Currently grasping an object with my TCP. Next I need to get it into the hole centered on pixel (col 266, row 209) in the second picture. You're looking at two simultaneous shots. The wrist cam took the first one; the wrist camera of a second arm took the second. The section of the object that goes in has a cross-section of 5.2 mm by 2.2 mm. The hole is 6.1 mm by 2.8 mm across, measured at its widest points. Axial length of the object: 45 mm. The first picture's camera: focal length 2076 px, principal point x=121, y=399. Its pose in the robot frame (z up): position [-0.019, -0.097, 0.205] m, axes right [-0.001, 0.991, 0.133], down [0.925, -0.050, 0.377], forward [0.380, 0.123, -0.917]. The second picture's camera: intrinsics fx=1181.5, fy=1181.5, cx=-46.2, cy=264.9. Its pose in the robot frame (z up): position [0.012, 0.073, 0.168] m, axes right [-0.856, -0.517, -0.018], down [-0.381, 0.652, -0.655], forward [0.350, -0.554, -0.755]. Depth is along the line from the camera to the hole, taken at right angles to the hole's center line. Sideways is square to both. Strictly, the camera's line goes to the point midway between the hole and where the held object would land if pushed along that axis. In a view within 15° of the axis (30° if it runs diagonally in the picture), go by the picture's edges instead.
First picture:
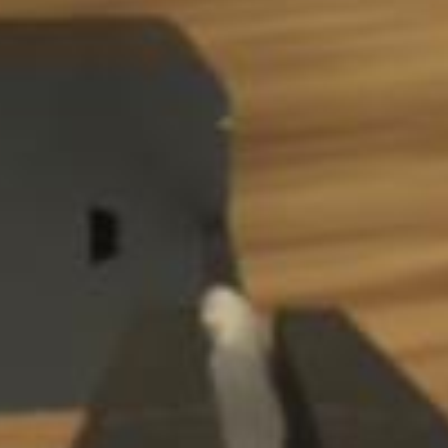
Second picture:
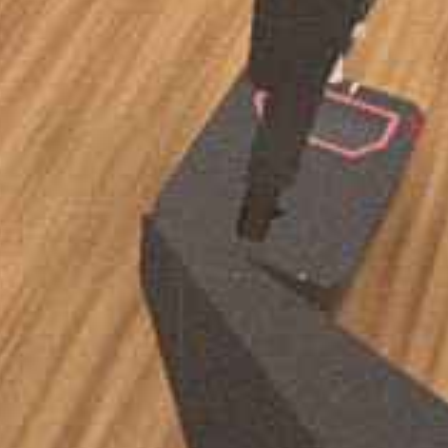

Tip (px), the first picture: x=218, y=236
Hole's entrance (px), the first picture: x=104, y=235
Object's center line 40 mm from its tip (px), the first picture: x=241, y=391
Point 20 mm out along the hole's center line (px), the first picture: x=134, y=306
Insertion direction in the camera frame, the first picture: [-0.13, -0.38, 0.92]
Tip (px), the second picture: x=250, y=236
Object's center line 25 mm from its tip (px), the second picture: x=289, y=112
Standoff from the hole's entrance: 3.3 mm
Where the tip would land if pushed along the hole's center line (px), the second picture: x=247, y=249
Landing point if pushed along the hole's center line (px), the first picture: x=212, y=225
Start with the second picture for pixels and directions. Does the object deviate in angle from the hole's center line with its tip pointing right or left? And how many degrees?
Left, 2°
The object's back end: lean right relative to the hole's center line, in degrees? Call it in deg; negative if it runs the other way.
2
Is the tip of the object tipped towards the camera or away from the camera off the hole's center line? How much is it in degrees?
Towards, 7°
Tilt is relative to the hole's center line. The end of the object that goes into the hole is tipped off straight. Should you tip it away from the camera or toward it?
away
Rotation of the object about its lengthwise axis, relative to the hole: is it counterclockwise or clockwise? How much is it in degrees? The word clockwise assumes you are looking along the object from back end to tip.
Counterclockwise, 17°
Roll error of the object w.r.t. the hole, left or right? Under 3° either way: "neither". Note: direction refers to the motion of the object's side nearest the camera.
Right
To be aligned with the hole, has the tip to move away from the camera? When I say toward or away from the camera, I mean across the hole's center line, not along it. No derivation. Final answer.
Yes
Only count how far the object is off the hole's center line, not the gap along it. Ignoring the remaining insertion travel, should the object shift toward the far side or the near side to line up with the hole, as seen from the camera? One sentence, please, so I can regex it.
It should shift toward the far side.
